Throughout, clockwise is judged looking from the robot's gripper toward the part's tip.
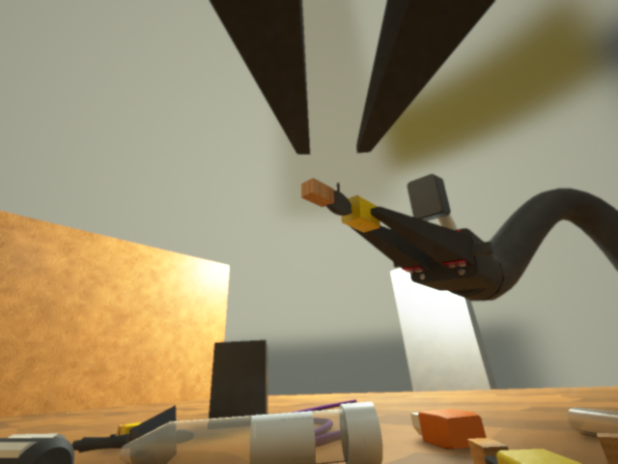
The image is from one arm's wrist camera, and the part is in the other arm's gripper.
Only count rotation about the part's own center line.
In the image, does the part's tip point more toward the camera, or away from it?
Toward
